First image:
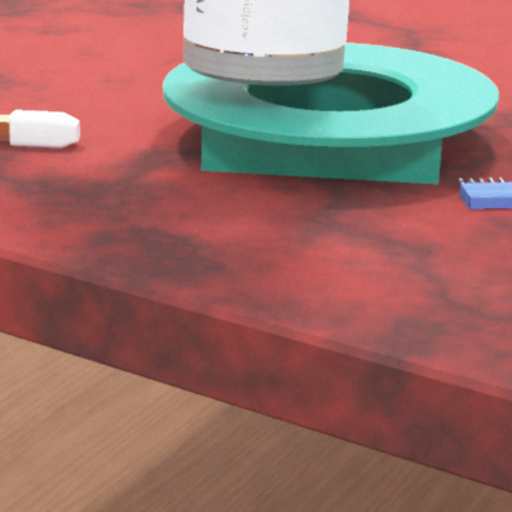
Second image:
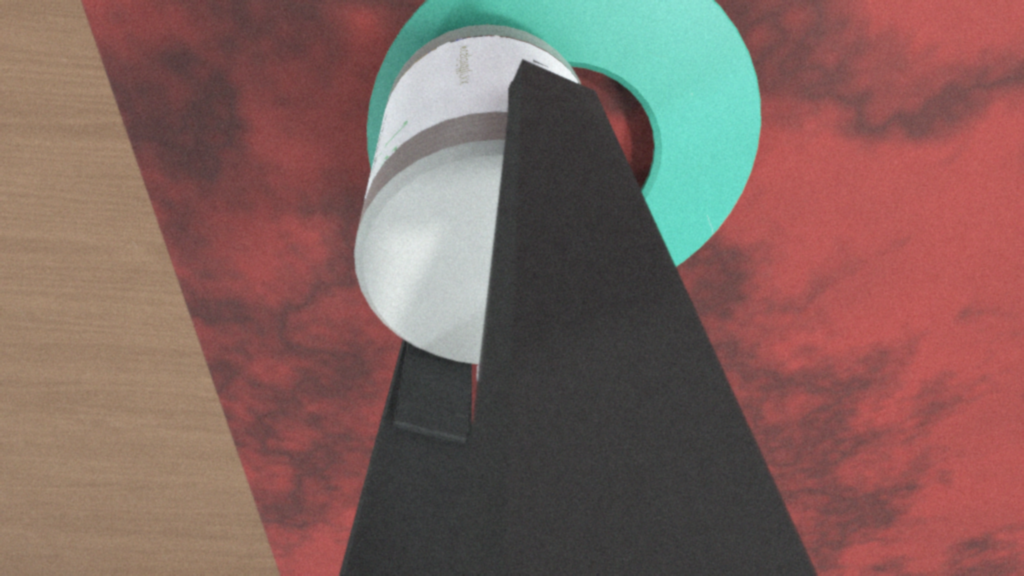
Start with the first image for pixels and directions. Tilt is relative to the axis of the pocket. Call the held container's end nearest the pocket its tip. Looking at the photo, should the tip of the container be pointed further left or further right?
It should be pointed further right.
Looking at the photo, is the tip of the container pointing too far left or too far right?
It's pointing too far left.
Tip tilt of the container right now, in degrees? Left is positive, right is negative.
+2°
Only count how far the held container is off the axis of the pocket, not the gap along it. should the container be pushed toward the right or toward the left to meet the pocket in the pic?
toward the right
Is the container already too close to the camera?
Yes
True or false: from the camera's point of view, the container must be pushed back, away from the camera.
True
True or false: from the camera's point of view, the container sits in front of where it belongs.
True
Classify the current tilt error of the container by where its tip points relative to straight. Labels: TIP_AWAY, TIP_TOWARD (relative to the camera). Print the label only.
TIP_TOWARD
